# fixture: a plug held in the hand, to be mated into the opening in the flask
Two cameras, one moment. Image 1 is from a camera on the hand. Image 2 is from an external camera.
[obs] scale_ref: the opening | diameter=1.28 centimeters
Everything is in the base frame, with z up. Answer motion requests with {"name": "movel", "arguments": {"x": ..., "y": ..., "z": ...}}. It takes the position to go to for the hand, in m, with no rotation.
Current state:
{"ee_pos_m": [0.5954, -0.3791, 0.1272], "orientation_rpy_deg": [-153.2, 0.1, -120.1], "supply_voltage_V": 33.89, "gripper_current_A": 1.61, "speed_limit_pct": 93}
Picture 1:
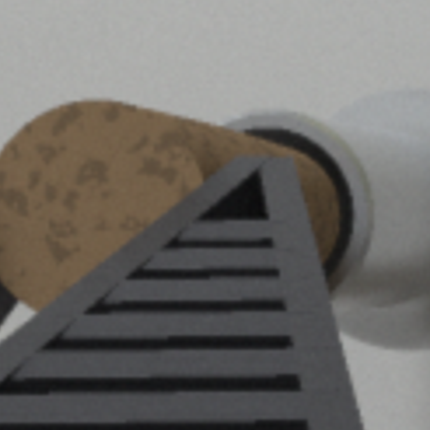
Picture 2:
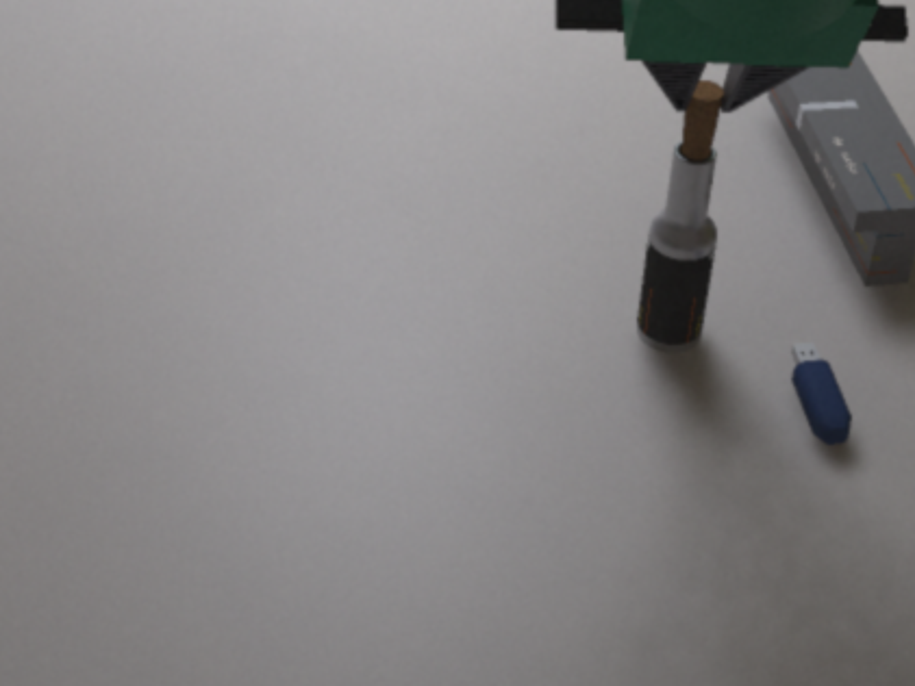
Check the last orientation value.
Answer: [-153.2, 0.1, -120.1]
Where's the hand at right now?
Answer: [0.5954, -0.3791, 0.1272]
